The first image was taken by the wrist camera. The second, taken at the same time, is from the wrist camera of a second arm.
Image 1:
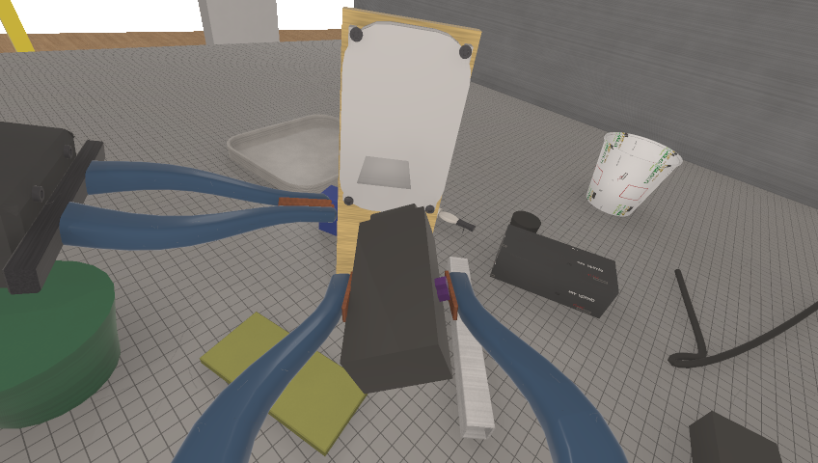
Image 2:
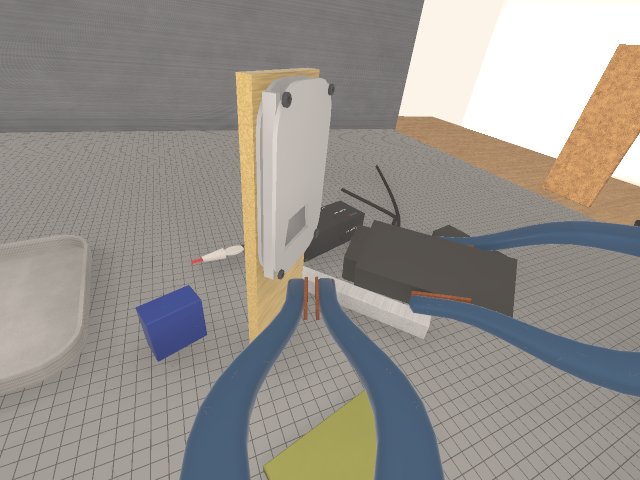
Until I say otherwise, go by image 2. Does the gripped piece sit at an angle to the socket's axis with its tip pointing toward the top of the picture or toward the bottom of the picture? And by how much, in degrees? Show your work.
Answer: Tip at (350, 248)
50 mm back along its center line: (445, 277)
If it were straight, that would be at (445, 277)
The difference has a component of 0.0 px toward the bottom of the picture
At about 1.99 px/mm, that's 0.0 / 1.99 = 0.0 mm
Its rear end leans asin(0.0 / 50) = 0° that way
=> 0°
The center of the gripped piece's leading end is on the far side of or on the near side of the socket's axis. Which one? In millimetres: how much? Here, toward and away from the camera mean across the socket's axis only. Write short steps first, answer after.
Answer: Image 2: tip at (350, 248), socket at (297, 225)
Image 1: tip at (397, 221), socket at (385, 172)
Let g be the gap along the axis, d the offset away from image 2's camera, and s the offset downward in image 2
s ≈ 3.8 mm
In image 2 it looks 31.4 mm out along the axis: 0.94 g + 0.35 d = 31.4
In image 1 it looks 7.3 mm across the axis (right is positive): 0.8 d - 0.6 s = 7.3
Solving: g = 28.9 mm, d = 12.0 mm
=> 12.0 mm to the far side
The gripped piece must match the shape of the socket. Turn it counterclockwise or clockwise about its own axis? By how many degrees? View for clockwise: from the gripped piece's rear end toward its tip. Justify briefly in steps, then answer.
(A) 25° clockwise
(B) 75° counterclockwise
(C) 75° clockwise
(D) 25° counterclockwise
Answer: Across its tip, its midline runs from (341, 269) to (358, 229)
Matched to the socket, that would run from (342, 262) to (357, 236)
So it's rolled about 25° counterclockwise
=> A
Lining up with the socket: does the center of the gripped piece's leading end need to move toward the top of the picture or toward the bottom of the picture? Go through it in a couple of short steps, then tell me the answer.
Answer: Tip at (350, 248), socket at (297, 225)
Gap along the axis ≈ 29.0 mm
Pushed straight in, it lands at (302, 233)
Its miss has a component of 6.9 px toward the bottom of the picture
Scale that way ≈ 1.8 px/mm
Offset = 6.9 / 1.8 = 3.8 mm
=> Up
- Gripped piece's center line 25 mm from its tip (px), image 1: (398, 256)
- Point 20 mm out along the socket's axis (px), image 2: (332, 235)
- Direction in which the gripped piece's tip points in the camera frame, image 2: [-0.92, -0.29, 0.27]
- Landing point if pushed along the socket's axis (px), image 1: (397, 190)
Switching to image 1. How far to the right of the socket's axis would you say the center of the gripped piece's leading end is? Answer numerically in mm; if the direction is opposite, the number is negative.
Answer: 6.9
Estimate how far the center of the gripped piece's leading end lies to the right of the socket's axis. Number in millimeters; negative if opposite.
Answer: 6.9
